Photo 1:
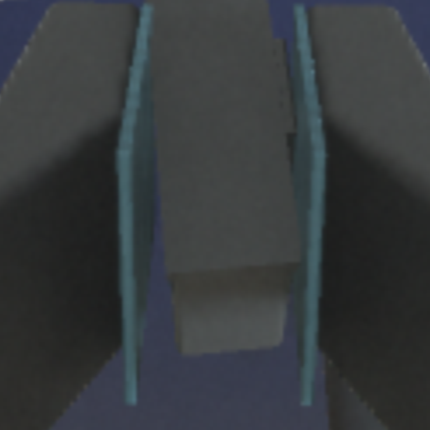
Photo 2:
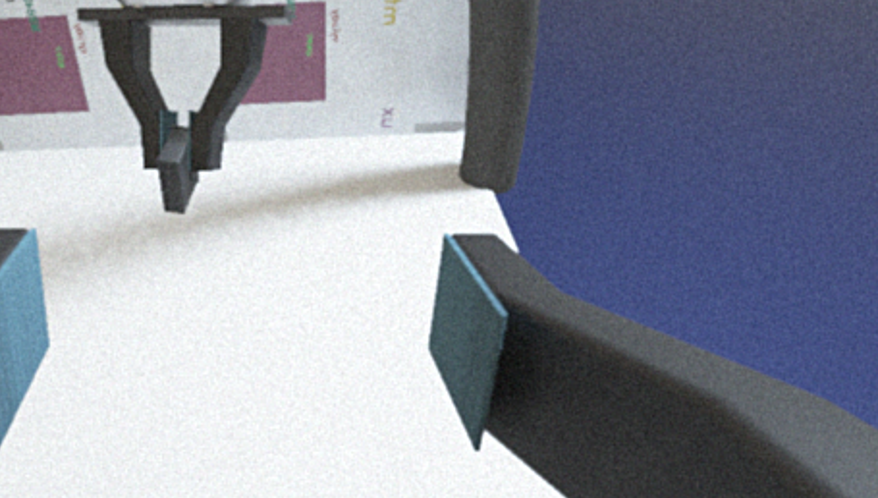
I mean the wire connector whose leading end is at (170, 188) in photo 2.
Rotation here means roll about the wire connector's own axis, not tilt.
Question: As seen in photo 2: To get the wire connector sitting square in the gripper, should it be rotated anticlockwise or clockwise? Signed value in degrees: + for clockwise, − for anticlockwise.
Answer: -5.9
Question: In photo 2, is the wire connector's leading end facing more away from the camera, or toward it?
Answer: Toward
